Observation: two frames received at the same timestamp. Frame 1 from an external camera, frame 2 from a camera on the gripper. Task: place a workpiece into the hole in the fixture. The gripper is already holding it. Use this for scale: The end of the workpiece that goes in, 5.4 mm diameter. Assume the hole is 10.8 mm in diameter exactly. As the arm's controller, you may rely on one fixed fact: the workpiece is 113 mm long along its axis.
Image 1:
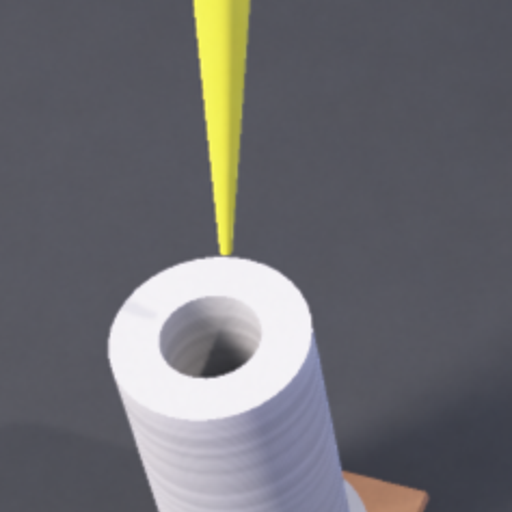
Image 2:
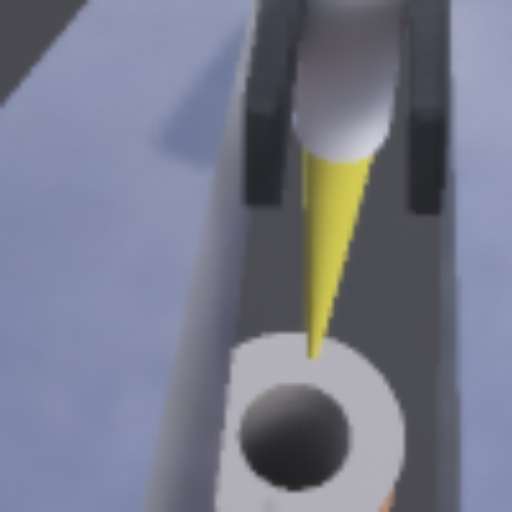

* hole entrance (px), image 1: (210, 336)
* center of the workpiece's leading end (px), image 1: (226, 251)
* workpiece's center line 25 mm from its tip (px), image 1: (223, 65)
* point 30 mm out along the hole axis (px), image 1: (158, 139)
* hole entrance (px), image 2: (295, 436)
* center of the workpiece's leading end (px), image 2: (312, 354)
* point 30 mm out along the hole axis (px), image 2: (329, 347)
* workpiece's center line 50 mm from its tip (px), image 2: (350, 40)
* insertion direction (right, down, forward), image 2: [-0.12, 0.53, 0.84]
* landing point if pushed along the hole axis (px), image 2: (297, 396)
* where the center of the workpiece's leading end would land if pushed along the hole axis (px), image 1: (247, 340)
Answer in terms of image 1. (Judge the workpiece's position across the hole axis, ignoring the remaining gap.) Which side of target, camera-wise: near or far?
Near.
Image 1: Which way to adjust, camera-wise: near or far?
Far.
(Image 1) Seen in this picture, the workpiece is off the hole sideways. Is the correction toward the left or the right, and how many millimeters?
Toward the left, 4 mm
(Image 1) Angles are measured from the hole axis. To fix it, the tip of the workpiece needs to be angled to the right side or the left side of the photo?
It needs to be angled to the right side.
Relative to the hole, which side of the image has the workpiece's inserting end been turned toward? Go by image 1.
Left
